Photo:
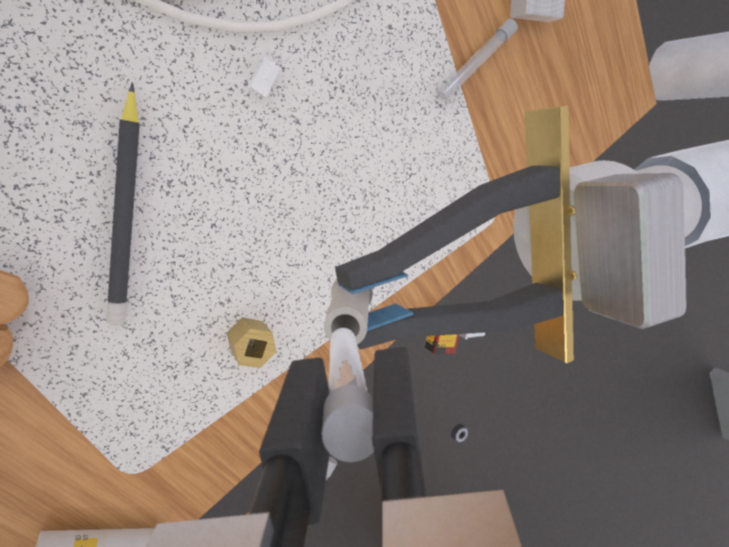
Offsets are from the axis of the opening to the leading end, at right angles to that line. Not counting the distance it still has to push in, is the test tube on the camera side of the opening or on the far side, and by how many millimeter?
On the far side, 2.5 mm.

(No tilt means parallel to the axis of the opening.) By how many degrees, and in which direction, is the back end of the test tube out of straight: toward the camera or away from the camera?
13.5°, toward the camera

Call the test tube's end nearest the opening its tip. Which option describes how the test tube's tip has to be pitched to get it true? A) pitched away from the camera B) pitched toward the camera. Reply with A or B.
B

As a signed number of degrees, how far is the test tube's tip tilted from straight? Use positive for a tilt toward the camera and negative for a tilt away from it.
-13.5°

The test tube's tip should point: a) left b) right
b

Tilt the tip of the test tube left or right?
Right
